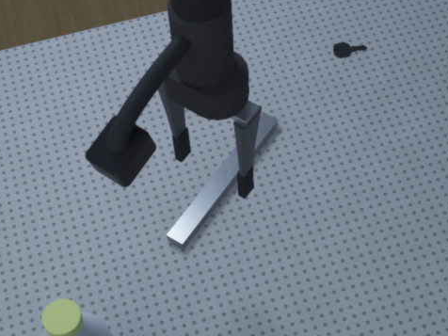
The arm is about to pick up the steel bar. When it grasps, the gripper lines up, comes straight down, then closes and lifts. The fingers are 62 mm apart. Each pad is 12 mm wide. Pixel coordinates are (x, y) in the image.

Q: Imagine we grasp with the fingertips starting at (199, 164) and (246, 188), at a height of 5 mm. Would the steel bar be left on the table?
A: No.
